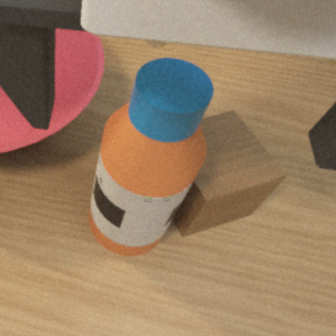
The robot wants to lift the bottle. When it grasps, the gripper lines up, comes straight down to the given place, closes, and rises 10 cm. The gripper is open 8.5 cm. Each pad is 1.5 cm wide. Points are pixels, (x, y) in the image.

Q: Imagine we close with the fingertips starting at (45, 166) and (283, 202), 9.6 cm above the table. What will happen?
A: The fingers miss it, and close on air.
